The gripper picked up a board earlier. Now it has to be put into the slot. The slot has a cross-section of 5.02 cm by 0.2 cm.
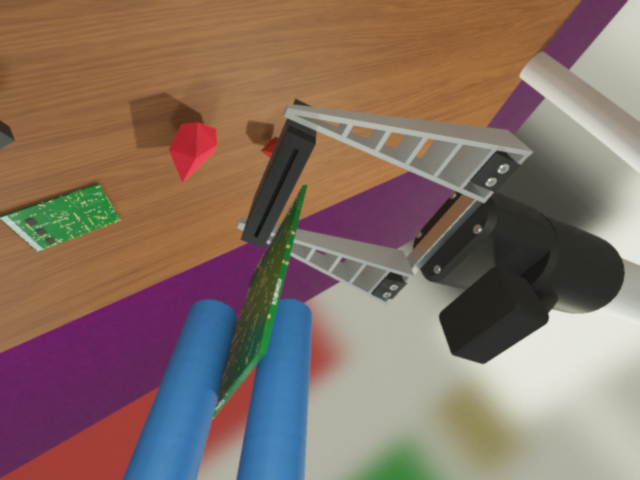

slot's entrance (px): (274, 197)
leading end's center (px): (278, 231)
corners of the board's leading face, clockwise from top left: (302, 184), (307, 186), (259, 268), (256, 266)
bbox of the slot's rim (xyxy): [253, 148, 298, 237]
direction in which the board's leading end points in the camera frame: [0.11, -0.65, 0.75]
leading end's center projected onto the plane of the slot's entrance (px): (284, 201)
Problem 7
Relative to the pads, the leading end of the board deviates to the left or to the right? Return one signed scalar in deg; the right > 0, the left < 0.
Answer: 5
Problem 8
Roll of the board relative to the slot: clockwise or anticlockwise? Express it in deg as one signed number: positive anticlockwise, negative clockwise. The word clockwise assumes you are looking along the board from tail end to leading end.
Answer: -1
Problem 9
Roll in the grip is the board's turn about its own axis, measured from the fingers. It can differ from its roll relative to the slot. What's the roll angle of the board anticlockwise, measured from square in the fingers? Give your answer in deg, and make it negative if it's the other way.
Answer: -29
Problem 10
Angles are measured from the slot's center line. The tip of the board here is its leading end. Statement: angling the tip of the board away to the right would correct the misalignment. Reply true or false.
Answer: false
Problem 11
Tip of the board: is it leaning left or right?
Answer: Right.
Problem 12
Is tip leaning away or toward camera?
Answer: toward
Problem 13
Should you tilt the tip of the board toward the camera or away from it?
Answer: away
